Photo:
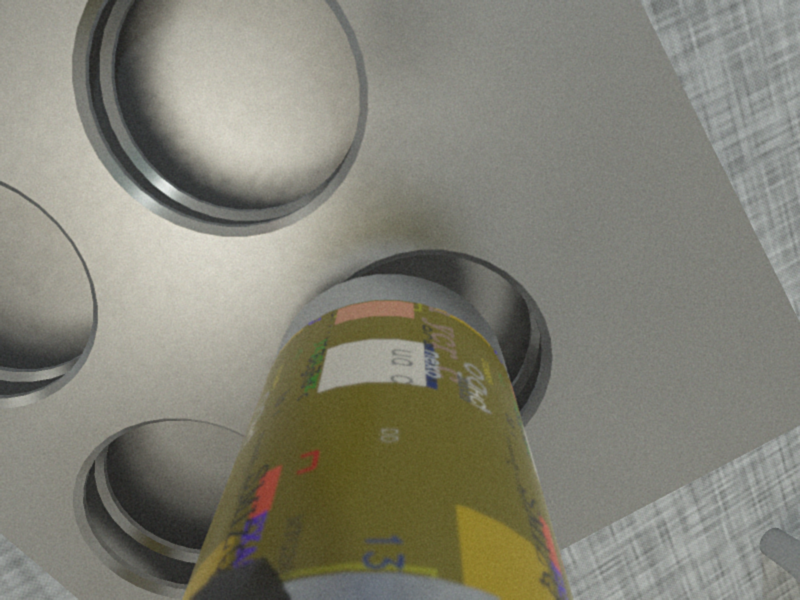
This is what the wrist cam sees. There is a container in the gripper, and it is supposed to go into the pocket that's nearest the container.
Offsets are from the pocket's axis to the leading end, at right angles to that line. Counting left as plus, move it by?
-10.3 mm
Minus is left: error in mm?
-10.3 mm
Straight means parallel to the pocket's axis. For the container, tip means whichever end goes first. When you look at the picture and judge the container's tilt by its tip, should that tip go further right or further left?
The tip should go further left.
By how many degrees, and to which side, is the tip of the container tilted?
1.6° to the right
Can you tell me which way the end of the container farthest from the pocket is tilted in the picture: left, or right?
Left
